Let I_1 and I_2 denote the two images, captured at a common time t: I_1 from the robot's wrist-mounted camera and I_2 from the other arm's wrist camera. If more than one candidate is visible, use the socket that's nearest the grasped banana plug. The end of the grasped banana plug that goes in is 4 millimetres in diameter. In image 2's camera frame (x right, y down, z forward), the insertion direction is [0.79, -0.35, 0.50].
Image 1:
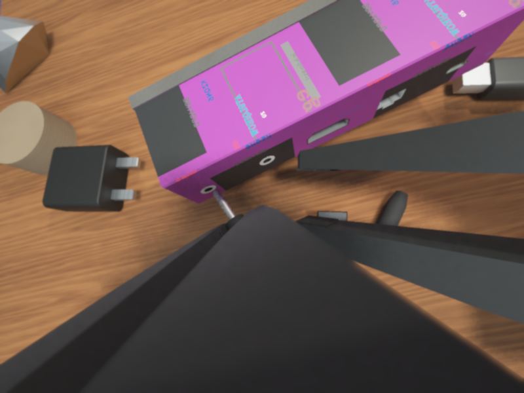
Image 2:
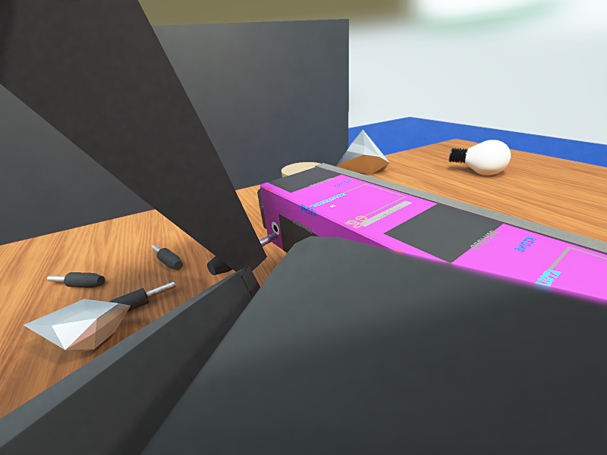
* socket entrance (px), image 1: [208, 189]
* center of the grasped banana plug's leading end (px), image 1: [215, 191]
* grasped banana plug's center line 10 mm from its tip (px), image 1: [225, 207]
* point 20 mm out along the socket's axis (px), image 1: [223, 226]
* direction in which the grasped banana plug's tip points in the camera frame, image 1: [-0.56, -0.76, 0.33]
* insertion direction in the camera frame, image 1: [-0.40, -0.88, 0.27]
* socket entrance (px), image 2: [275, 228]
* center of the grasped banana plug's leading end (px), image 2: [275, 235]
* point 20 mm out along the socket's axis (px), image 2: [244, 241]
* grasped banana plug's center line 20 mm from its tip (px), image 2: [248, 249]
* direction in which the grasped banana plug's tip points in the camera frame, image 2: [0.66, -0.36, 0.65]
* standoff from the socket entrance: 1.5 mm
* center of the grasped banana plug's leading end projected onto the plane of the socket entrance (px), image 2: [278, 234]
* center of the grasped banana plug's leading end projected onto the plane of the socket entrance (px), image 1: [214, 189]
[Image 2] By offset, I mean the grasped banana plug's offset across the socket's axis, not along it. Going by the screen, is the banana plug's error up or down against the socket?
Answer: The error is down on the screen.
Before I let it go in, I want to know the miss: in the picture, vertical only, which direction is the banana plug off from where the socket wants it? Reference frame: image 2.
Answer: Down
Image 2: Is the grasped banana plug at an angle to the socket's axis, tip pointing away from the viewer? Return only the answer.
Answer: yes
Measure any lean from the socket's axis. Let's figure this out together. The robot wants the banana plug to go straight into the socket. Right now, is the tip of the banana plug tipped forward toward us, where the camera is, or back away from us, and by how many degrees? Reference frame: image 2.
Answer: Back away from us, 11.2 degrees.
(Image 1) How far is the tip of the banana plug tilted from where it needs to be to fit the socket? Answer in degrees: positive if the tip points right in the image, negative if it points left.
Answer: -9.9°
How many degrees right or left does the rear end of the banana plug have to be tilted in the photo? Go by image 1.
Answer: 9.9° left.
